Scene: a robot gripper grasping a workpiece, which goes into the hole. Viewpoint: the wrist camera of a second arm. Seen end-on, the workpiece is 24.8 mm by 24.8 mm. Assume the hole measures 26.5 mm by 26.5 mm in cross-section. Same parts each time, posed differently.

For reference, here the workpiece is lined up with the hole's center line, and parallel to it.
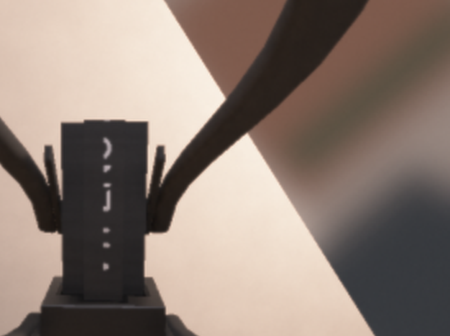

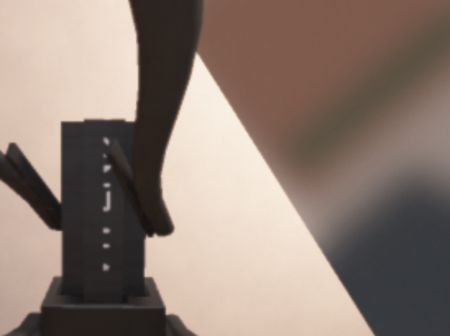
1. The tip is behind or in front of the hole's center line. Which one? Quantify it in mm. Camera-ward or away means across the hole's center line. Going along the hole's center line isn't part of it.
in front, 0.8 mm

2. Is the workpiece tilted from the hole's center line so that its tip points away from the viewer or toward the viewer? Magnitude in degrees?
0 degrees

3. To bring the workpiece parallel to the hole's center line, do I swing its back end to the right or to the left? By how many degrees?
0 degrees
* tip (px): [102, 289]
